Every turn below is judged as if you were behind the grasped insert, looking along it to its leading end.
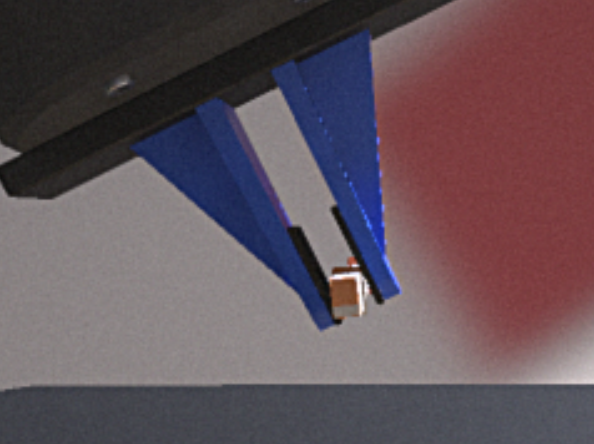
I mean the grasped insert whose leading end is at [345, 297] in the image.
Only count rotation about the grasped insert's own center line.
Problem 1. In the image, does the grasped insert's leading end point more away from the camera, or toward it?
toward
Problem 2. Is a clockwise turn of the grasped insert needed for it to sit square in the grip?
yes
